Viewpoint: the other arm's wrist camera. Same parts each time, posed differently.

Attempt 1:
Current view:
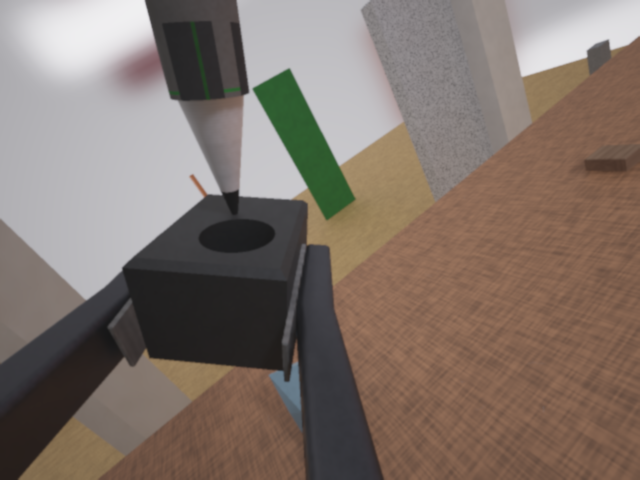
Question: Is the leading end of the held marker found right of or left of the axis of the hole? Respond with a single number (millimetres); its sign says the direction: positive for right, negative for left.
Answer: -0.3
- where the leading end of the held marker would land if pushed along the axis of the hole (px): (235, 214)

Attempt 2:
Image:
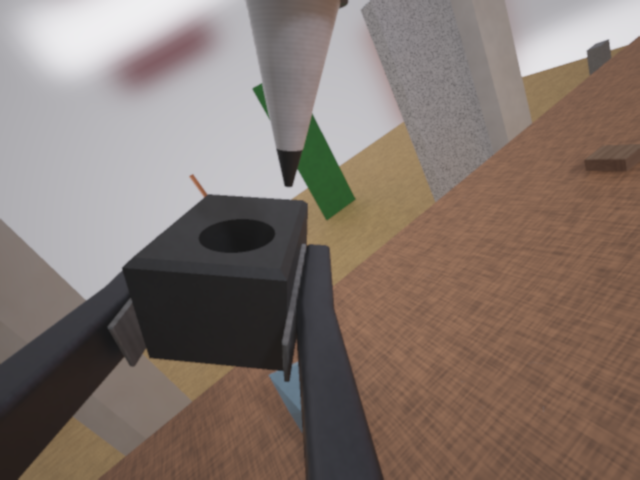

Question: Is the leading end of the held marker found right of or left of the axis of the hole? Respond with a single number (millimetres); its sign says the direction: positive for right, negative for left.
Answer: 11.4
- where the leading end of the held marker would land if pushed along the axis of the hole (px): (288, 249)

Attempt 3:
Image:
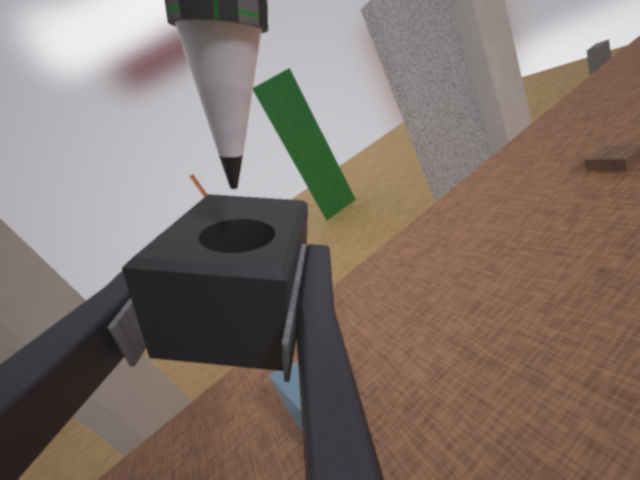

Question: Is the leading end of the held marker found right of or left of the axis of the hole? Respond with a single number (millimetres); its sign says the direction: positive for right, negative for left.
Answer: 0.0
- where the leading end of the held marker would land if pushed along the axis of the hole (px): (237, 234)

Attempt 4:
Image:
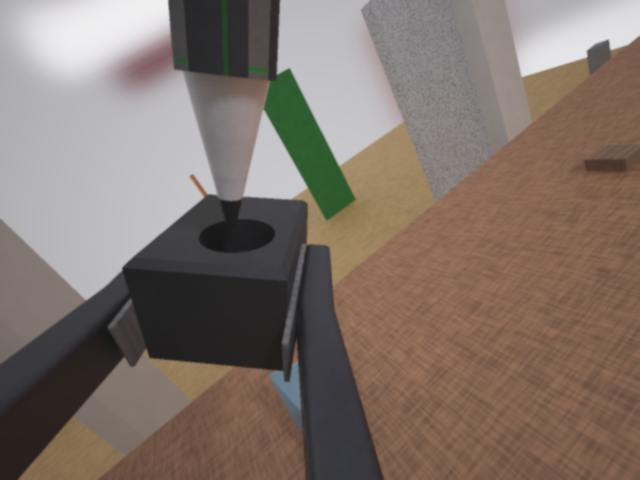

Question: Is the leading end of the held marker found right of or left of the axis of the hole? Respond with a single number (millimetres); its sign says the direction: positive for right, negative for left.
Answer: -1.4
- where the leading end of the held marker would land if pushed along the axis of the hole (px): (232, 244)

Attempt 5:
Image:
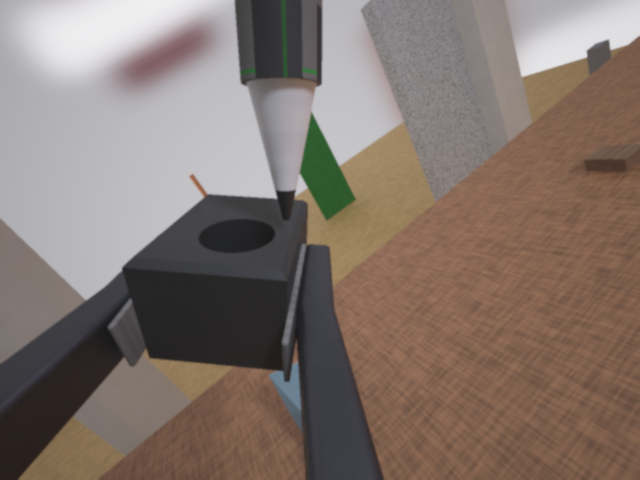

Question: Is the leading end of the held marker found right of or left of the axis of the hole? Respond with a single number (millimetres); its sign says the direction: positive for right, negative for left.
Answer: 11.8
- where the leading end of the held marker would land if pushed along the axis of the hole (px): (286, 231)

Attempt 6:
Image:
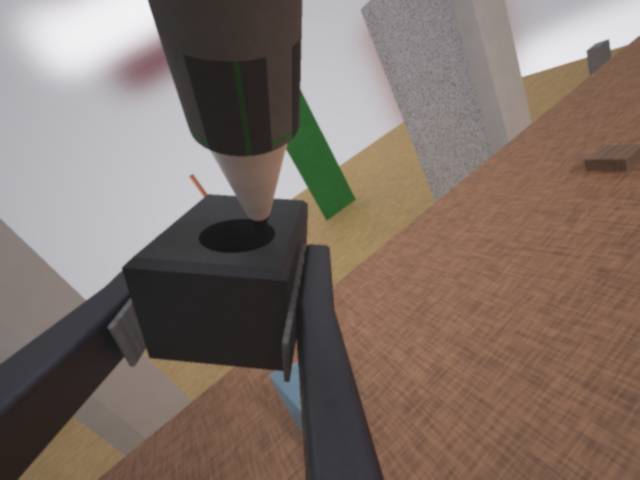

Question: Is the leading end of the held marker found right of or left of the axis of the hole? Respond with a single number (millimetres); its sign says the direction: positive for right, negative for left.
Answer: 5.5
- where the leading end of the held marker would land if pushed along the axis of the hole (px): (261, 235)

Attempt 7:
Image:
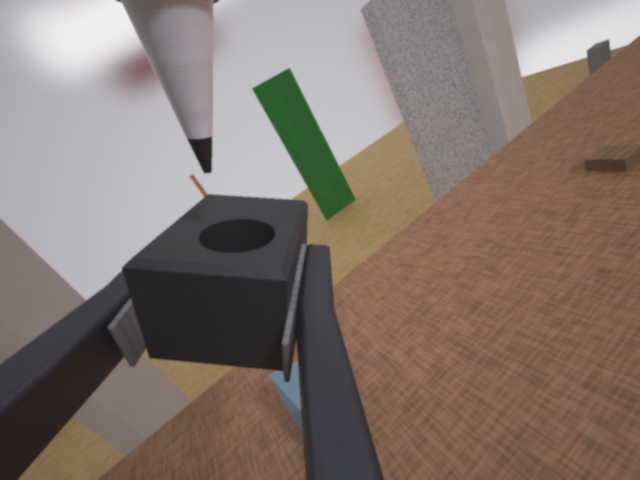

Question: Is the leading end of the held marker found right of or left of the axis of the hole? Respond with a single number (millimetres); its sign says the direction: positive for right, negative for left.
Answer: -5.1
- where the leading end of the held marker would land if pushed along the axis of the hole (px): (215, 235)

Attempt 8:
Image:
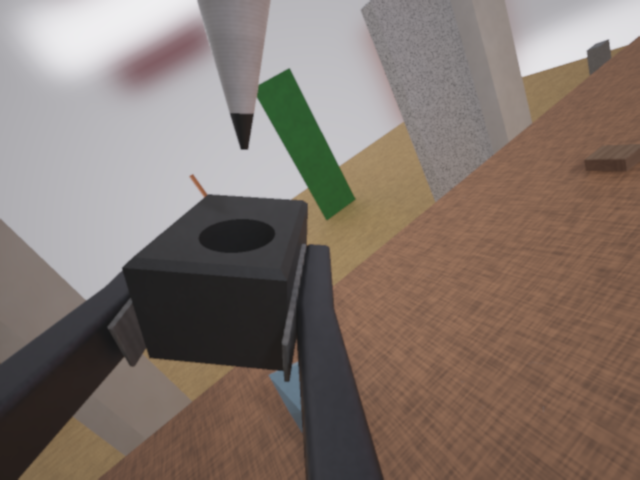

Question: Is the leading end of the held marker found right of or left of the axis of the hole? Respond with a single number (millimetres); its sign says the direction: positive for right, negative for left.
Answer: 2.9
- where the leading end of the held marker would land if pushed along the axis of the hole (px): (249, 229)
